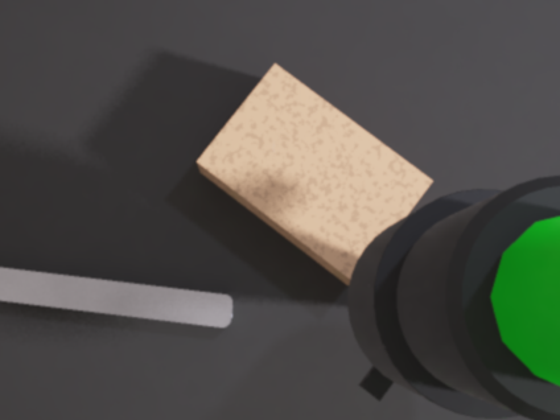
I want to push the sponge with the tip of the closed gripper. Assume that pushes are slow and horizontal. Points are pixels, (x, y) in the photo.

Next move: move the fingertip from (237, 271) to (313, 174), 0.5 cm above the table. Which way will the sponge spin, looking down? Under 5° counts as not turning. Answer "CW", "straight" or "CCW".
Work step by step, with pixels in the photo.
In the photo, it goes mostly up.
The center of mass is at (312, 176).
The push's line passes through the center of mass.
Pushing up, through the center of mass, slides it with almost no turn.
Answer: straight
